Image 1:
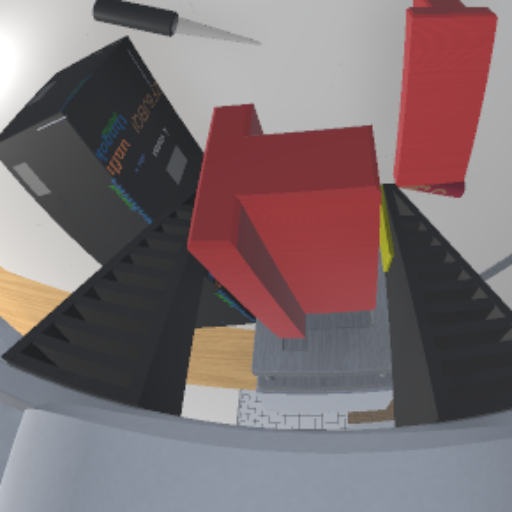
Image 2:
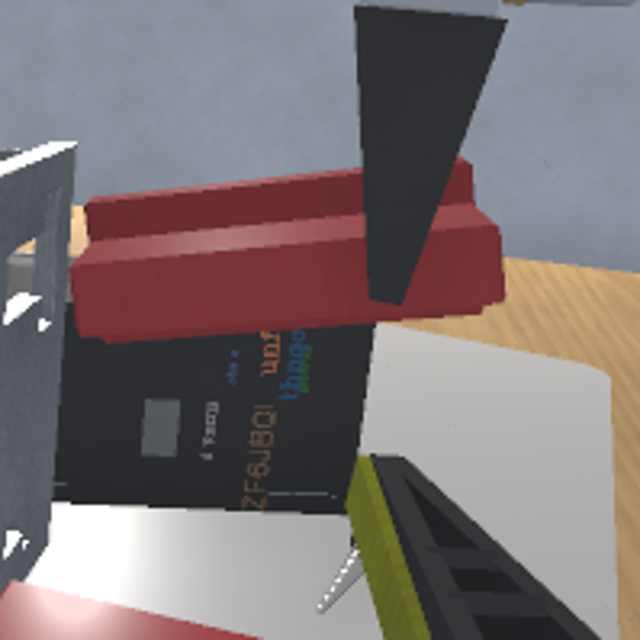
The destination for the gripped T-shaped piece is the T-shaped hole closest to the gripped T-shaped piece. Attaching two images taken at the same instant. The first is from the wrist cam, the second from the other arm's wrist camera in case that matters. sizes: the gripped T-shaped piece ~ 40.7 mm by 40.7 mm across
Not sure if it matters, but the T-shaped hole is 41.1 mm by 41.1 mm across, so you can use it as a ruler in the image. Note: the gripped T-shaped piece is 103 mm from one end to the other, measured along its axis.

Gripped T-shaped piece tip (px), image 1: x=327, y=293
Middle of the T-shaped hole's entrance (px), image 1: x=328, y=309
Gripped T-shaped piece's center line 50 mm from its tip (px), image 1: x=313, y=251
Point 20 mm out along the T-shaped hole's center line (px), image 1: x=329, y=289
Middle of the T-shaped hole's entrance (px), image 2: x=34, y=272
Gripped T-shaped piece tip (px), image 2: x=86, y=282
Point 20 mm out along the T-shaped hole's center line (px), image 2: x=103, y=283
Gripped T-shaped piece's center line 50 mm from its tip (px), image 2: x=272, y=265
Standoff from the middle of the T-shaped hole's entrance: 14.9 mm
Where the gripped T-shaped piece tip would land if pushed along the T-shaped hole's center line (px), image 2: x=34, y=274
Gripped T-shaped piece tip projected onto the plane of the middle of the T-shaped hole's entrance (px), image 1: x=326, y=308
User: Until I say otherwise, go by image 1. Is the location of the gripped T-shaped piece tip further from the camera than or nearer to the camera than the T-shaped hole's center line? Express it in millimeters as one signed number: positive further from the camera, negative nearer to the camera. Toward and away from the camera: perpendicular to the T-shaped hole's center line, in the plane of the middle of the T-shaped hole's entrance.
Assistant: 0.7
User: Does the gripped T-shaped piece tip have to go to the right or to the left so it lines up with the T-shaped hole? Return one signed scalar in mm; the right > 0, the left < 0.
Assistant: 0.8
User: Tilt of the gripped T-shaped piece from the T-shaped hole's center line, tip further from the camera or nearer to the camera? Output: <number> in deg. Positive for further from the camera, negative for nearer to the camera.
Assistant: 13
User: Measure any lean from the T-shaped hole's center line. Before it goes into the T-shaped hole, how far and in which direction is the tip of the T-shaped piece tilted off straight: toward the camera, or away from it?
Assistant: 13° away from the camera
